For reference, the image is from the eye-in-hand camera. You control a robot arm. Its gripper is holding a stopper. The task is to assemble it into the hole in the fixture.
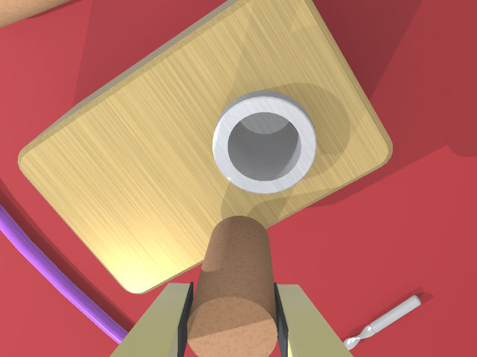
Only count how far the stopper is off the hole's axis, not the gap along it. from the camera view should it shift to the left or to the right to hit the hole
to the right

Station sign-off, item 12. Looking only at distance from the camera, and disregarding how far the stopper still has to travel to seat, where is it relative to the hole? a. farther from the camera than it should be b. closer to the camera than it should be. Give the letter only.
a

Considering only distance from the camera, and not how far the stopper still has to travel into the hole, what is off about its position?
It is too far from the camera
